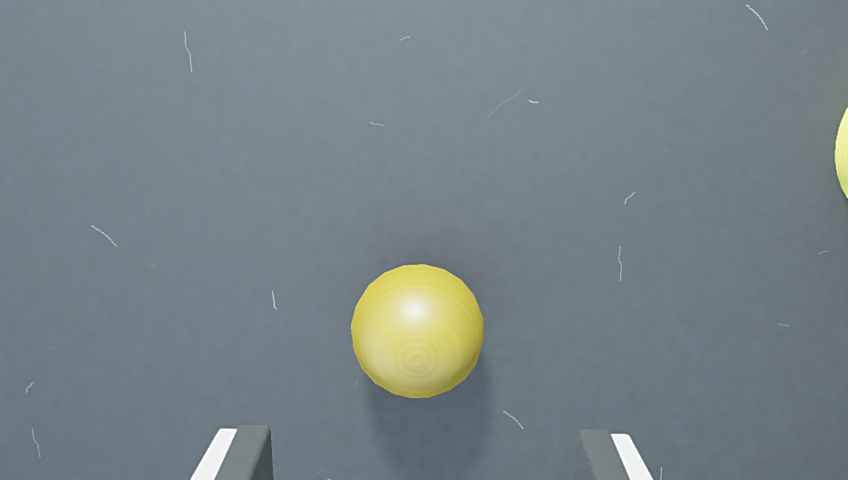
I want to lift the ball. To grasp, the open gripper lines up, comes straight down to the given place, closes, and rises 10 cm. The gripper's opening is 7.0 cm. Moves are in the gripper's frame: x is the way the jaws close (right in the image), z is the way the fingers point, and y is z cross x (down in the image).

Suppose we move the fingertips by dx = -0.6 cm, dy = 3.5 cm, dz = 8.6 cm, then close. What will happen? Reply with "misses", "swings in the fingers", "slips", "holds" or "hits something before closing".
slips

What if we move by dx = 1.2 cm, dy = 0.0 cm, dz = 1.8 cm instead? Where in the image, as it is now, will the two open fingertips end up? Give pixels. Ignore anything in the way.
(334, 424) and (608, 427)
